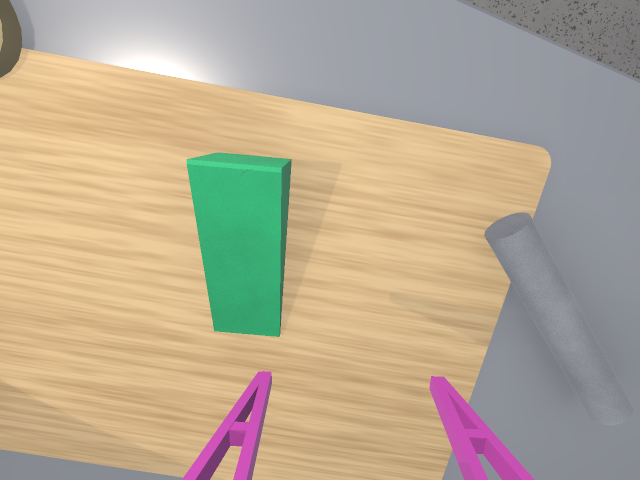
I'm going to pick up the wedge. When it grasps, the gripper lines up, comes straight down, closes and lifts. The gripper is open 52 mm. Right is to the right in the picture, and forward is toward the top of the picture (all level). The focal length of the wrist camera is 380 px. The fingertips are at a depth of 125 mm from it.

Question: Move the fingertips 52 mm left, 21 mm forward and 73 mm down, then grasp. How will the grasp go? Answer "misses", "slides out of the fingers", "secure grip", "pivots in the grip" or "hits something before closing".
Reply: secure grip
